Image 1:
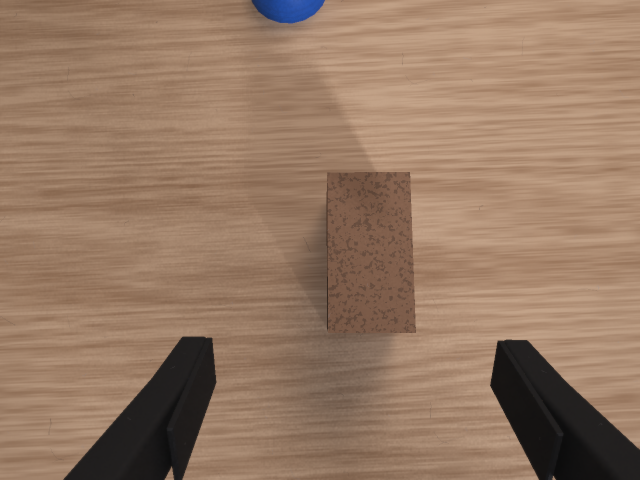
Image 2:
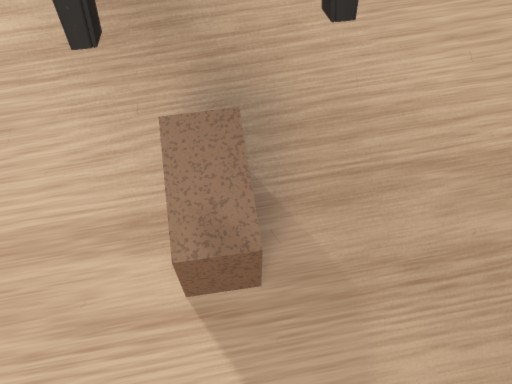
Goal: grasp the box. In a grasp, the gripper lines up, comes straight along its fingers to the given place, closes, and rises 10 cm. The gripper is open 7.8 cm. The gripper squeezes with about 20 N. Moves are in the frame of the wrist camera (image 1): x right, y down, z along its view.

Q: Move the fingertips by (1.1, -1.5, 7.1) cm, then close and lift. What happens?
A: It's held firmly, and lifts cleanly.
